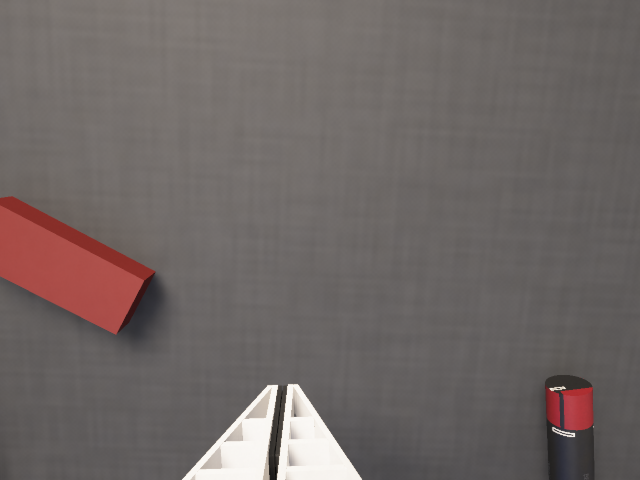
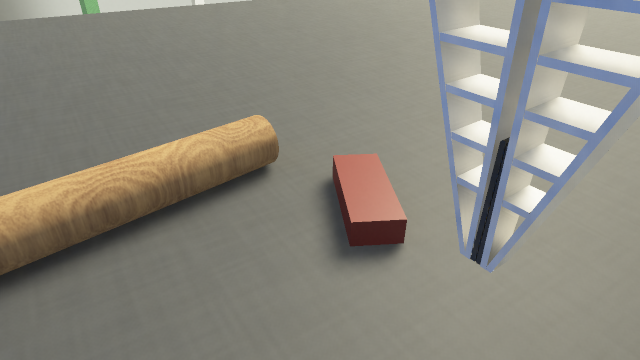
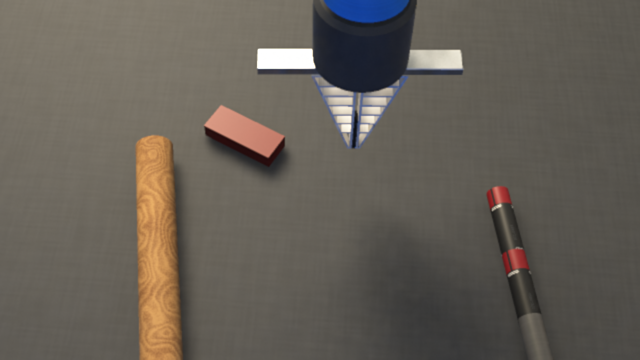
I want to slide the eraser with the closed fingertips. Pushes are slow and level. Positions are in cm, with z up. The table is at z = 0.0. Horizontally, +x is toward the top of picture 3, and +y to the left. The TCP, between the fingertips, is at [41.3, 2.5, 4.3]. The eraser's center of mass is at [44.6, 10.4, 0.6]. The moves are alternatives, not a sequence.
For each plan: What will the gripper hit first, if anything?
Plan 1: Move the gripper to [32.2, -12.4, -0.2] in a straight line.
The marker
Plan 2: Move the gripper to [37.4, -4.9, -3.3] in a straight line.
The table
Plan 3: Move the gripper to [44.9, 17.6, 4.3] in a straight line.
Nothing
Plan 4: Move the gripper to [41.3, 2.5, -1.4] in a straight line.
The table
